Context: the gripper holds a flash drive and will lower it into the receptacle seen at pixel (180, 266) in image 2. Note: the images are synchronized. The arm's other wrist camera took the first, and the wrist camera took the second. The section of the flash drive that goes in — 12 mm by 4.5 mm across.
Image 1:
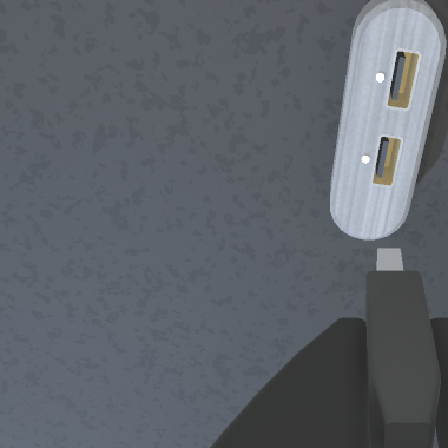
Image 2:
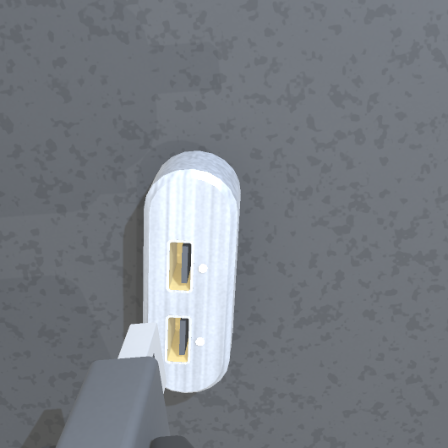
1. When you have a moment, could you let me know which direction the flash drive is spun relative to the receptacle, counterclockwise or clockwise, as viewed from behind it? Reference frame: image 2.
Counterclockwise
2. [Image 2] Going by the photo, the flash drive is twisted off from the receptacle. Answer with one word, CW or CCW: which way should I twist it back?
CW
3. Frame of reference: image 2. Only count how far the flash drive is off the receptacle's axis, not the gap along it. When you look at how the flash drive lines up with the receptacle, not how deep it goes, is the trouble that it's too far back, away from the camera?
No
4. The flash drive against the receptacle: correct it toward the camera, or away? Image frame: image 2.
away
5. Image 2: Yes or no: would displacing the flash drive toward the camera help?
No
